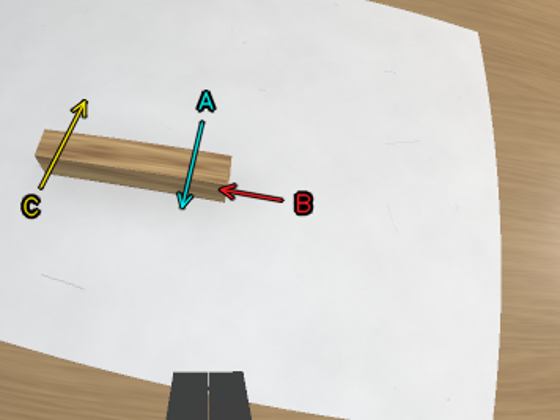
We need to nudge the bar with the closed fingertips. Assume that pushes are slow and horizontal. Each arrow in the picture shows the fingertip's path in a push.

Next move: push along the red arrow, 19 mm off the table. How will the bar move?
It slides along with almost no turn.
